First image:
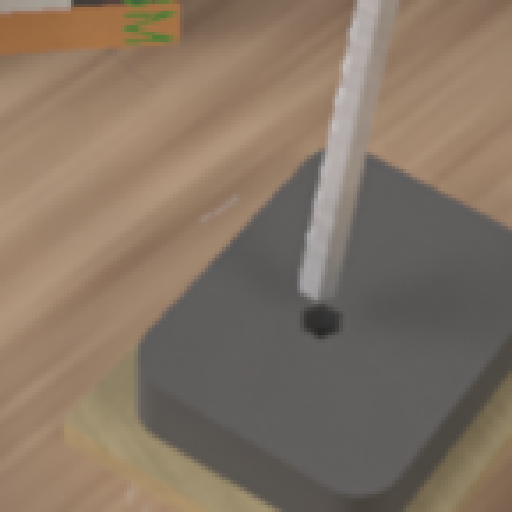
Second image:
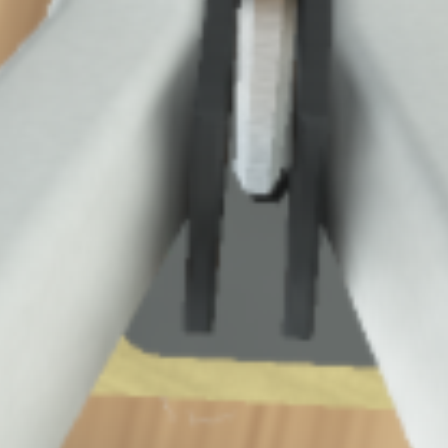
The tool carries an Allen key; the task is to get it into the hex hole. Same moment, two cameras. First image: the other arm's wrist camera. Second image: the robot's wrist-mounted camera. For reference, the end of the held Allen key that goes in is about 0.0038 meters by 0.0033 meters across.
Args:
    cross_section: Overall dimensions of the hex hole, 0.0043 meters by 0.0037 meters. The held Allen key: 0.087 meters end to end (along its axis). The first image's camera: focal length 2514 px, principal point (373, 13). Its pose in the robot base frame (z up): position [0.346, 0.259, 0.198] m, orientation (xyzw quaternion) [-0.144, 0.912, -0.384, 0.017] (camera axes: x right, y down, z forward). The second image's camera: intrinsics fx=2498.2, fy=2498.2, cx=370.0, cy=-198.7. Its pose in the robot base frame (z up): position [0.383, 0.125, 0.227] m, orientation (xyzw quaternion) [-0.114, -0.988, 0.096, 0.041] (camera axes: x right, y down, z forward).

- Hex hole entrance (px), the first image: (321, 321)
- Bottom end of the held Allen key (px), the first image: (317, 288)
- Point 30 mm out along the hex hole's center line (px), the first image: (344, 102)
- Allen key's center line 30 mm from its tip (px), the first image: (372, 29)
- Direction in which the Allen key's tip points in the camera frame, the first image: [-0.17, 0.80, 0.57]
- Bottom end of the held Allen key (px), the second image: (257, 174)
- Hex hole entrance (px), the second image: (268, 181)
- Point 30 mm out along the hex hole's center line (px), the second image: (275, 160)
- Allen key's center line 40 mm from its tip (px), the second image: (266, 34)
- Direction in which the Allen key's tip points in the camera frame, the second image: [-0.06, 0.38, 0.92]
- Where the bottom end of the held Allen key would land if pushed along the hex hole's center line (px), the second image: (257, 176)
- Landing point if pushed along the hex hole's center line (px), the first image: (314, 314)

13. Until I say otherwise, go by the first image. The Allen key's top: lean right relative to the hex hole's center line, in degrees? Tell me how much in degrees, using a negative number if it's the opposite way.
+4.7

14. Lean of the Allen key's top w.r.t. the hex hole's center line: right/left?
Right

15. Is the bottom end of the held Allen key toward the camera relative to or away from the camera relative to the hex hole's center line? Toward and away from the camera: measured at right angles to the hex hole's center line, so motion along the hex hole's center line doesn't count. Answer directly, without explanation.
Away

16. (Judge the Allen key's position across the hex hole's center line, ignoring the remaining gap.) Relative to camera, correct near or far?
Near

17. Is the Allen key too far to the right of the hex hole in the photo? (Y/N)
N

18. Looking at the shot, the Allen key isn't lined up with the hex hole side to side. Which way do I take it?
Right

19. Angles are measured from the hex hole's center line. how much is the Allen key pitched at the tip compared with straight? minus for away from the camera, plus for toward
+9.8°

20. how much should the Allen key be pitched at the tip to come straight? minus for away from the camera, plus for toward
-9.8°

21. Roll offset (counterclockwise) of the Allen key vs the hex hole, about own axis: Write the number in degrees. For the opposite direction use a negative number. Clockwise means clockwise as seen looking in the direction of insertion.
0.0

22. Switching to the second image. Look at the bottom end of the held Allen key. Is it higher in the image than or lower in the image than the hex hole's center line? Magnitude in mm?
0 mm

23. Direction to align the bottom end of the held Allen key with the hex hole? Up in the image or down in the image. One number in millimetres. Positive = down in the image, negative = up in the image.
0

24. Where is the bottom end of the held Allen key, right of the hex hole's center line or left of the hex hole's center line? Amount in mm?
Left, 1 mm

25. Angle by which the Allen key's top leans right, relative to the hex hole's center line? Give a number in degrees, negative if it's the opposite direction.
0.0
